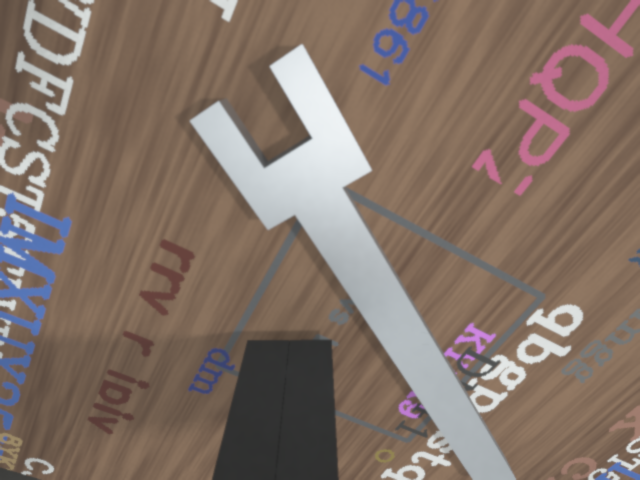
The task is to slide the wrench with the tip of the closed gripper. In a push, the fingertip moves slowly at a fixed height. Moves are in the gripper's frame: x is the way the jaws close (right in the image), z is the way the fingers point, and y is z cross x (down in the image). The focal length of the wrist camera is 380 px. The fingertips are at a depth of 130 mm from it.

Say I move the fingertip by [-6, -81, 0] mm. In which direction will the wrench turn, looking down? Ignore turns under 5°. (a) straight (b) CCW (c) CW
c

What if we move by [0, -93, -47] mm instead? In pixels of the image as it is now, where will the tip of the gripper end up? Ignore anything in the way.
[238, 55]
